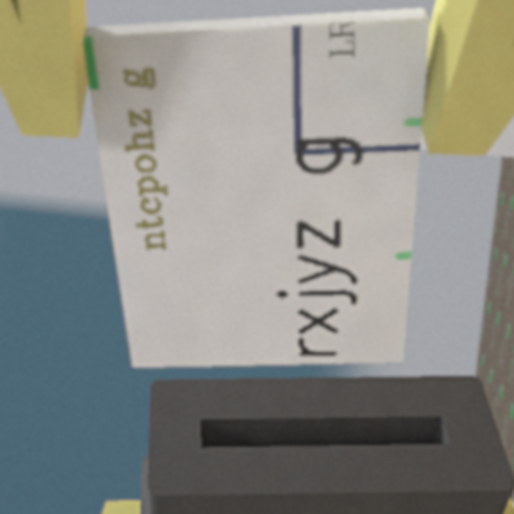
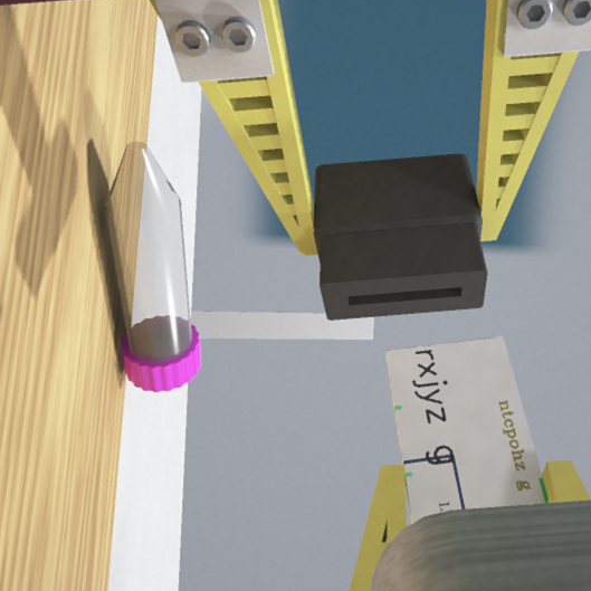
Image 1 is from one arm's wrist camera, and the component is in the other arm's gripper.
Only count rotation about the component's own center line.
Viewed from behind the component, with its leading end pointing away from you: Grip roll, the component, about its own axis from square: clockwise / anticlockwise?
Clockwise

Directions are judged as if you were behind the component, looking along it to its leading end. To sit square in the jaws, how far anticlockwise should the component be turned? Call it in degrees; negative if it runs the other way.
2.4

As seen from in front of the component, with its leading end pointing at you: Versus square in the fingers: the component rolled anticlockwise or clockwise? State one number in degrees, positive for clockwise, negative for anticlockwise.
-2.4

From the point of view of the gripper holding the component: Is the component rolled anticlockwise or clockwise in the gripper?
Clockwise
